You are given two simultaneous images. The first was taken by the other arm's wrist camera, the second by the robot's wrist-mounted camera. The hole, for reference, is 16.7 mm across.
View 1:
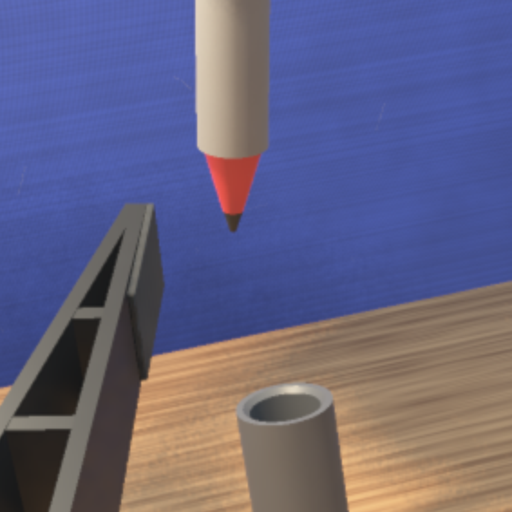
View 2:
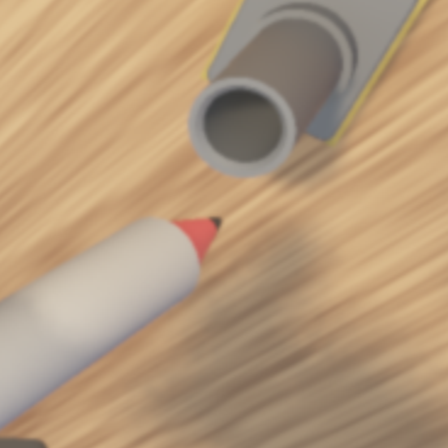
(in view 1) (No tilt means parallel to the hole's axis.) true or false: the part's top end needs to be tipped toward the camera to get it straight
false

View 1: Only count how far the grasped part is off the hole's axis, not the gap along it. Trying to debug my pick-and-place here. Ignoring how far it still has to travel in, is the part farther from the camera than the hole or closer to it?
Farther

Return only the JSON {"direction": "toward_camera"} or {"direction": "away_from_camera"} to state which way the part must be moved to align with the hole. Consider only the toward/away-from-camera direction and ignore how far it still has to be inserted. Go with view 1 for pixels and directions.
{"direction": "toward_camera"}
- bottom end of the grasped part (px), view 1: (233, 230)
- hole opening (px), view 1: (284, 403)
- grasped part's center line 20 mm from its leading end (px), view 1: (232, 147)
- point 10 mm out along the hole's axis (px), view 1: (278, 363)
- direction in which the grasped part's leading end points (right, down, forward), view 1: [-0.02, 0.90, 0.44]
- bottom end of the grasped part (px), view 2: (219, 220)
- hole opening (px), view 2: (240, 128)
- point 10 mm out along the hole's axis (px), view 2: (226, 145)
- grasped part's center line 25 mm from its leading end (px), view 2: (143, 269)
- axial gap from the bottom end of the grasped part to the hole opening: 40.9 mm
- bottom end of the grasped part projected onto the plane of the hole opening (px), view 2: (278, 140)
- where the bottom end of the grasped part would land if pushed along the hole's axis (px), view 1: (259, 396)

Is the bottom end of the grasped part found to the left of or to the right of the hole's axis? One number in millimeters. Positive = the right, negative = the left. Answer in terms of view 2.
+8.0

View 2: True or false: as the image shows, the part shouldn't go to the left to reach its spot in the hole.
False
